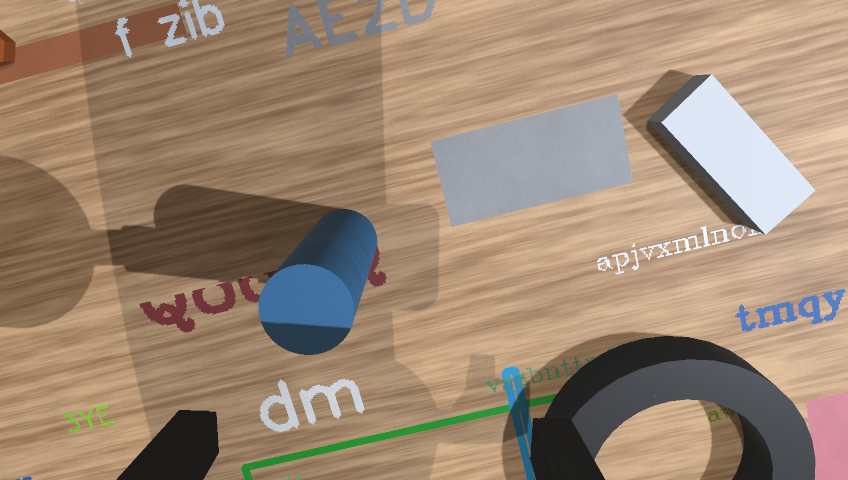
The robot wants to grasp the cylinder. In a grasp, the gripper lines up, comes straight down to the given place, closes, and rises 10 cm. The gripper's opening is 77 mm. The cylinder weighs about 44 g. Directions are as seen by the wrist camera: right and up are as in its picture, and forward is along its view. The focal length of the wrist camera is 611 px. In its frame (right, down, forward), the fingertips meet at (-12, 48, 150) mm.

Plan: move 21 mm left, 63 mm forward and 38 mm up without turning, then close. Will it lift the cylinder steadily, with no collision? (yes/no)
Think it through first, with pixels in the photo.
Open fingertips: (219, 265) and (439, 270)
Their height above the table: 43 mm
Way in: clear.
The fingers overlap it by 41 mm from their tips.
Width at the pads: 26 mm
Once gripped, the pads press on it head-on.
Weight: about 44 g
Center of mass: (329, 269), 1 mm horizontally from the middle of where it's gripped
The pads can hold that.
Answer: yes

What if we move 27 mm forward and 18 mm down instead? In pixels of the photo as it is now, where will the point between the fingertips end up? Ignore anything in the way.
(382, 468)

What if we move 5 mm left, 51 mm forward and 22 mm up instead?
(371, 318)

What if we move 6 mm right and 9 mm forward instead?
(402, 424)

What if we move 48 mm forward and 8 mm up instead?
(386, 363)

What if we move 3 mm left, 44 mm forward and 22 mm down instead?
(377, 460)

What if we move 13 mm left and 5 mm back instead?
(317, 442)
